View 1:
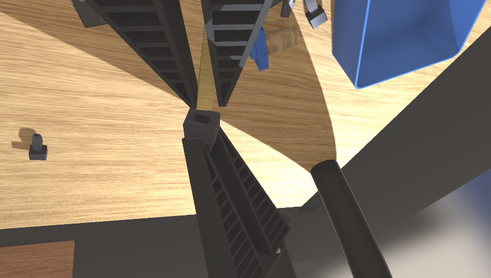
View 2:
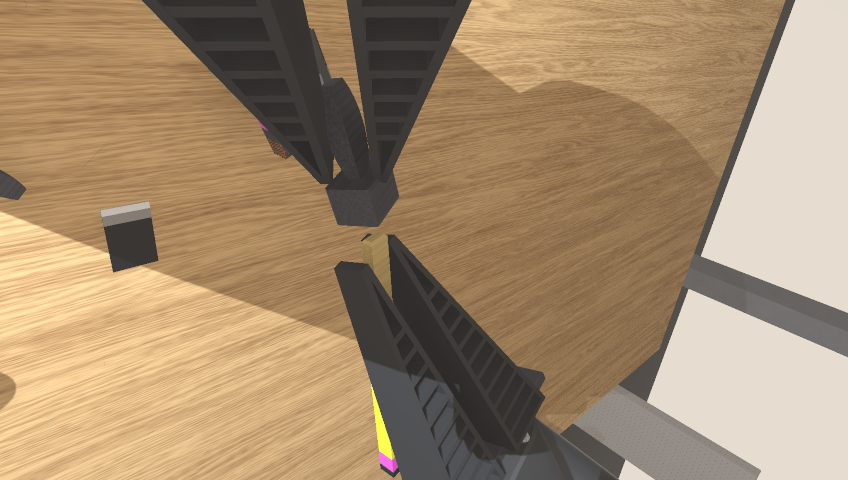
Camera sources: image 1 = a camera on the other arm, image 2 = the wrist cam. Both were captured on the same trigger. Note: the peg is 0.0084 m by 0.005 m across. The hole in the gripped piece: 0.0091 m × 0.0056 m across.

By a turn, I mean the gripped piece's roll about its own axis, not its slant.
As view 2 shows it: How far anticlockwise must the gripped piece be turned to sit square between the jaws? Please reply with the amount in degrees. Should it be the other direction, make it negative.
+22
